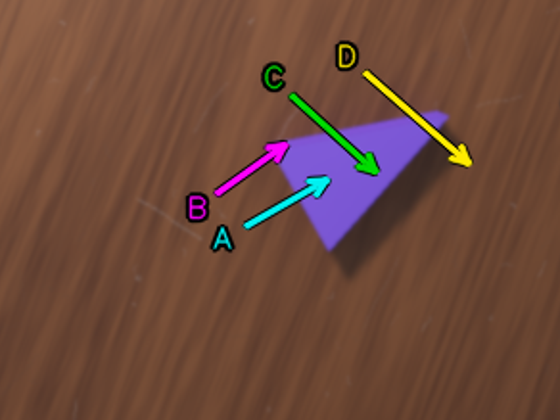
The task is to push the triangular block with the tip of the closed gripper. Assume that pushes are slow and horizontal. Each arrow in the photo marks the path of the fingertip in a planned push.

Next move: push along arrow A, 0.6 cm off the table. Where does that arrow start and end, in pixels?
From (246, 225) to (326, 180)

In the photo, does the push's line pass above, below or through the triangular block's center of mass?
Through it

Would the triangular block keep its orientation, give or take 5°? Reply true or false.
true
